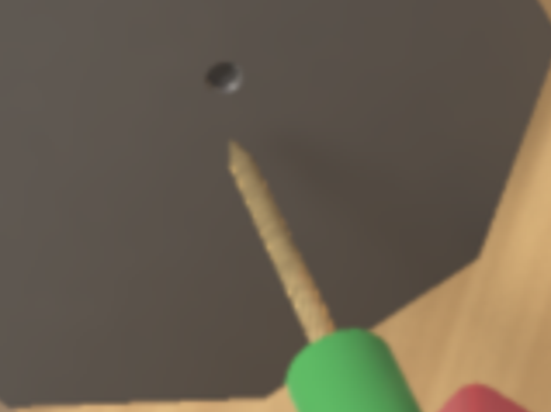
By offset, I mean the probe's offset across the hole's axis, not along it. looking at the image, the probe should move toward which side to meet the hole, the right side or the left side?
the right side
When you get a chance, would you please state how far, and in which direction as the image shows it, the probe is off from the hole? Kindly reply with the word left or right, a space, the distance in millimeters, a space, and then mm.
left 1.6 mm
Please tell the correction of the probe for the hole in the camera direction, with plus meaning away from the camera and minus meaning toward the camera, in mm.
-1.5 mm
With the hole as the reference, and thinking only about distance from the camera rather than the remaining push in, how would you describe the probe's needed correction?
Closer to the camera
